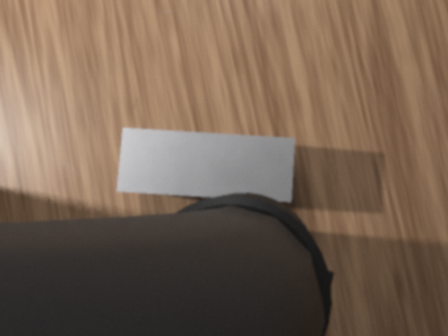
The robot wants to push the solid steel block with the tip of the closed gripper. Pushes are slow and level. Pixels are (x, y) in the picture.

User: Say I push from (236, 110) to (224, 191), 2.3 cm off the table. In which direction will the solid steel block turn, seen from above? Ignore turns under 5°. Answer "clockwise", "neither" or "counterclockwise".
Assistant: clockwise
